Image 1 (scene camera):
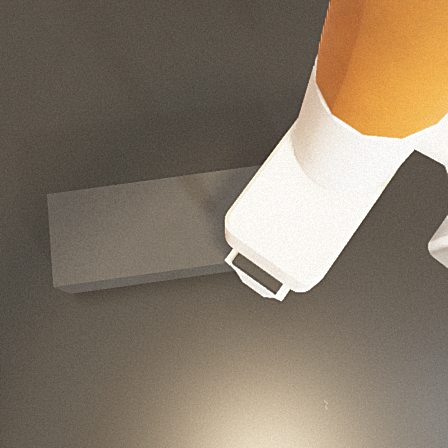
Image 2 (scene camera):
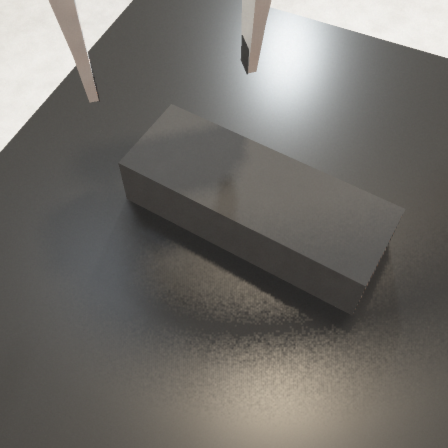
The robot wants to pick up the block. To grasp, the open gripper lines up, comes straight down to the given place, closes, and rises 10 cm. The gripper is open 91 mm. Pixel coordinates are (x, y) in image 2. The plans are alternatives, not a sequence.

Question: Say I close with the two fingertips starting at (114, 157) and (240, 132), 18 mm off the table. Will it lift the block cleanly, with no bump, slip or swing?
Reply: No.

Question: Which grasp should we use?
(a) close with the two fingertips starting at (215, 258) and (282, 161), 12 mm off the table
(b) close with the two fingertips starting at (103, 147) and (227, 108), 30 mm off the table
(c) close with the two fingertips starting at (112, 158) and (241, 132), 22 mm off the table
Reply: (a)

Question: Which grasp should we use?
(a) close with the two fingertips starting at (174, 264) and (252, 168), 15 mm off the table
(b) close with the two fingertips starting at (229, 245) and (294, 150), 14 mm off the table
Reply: (b)

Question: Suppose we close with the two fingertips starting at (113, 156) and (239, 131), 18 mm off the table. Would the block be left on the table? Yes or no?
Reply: Yes

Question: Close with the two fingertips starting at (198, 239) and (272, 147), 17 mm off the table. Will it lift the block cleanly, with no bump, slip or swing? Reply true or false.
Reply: true

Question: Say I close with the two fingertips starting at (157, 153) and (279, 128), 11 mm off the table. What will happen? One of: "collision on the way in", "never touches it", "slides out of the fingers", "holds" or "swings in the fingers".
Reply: collision on the way in
